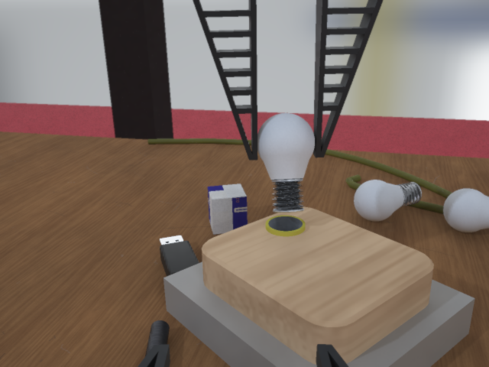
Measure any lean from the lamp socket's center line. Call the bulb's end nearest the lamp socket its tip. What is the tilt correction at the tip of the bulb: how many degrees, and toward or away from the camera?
20° away from the camera
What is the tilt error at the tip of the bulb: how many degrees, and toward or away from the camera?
20° toward the camera
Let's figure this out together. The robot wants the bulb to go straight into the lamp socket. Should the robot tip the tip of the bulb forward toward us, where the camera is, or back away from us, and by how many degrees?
Back away from us, 20 degrees.
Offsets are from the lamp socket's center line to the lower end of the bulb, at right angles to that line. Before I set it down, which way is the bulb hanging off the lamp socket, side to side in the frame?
Right
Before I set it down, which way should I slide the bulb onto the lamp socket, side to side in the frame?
Left
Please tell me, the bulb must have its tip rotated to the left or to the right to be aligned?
To the left.
